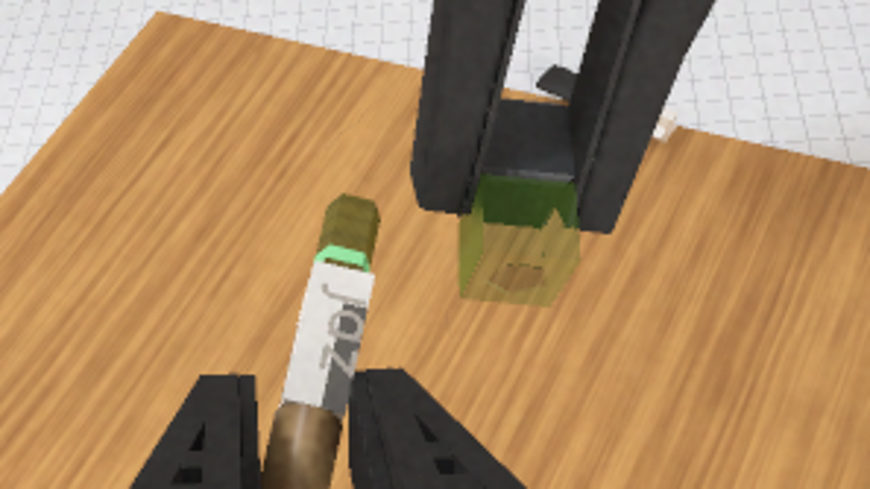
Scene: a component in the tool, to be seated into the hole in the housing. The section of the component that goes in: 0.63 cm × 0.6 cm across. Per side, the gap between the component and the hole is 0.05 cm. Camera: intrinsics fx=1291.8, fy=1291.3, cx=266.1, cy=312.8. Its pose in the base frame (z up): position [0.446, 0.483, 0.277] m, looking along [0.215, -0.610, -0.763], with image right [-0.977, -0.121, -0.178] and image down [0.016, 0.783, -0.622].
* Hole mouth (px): [518, 280]
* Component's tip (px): [355, 206]
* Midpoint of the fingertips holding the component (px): [302, 419]
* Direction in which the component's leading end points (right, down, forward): [0.22, -0.90, 0.37]
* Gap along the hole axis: 1 mm
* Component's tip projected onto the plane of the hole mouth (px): [355, 197]
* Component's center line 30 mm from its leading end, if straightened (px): [350, 456]
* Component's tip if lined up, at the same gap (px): [518, 288]

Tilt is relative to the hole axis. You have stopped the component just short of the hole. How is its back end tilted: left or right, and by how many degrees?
Left, 10°

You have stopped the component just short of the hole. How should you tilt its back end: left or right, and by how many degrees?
Right, 10°

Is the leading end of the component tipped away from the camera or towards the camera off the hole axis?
Towards

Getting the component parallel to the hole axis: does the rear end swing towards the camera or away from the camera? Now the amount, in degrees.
Towards, 4 degrees

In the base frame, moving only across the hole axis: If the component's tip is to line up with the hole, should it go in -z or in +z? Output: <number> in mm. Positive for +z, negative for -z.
-21

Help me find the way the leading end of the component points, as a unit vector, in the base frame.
[-0.15, -0.96, 0.24]

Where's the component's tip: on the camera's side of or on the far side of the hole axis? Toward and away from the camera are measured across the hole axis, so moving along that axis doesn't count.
Camera's side

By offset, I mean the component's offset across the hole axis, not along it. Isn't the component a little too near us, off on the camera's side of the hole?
Yes

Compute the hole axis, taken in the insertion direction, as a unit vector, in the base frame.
[0.04, -0.98, 0.19]

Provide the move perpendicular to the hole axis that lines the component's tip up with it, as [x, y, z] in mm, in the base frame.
[-17.4, -4.7, -20.7]
